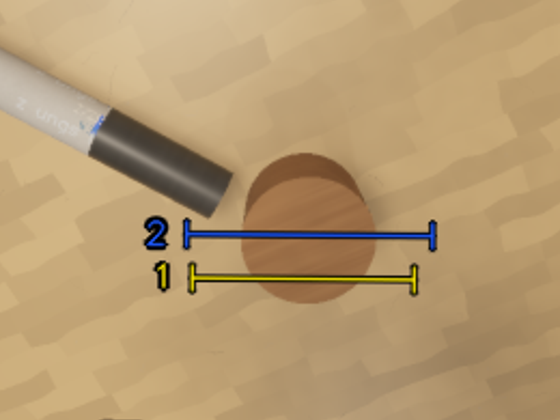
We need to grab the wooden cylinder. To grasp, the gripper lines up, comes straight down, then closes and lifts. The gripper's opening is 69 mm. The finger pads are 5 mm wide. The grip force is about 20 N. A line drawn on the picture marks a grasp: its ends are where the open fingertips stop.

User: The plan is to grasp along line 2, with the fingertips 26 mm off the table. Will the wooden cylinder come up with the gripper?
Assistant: Yes
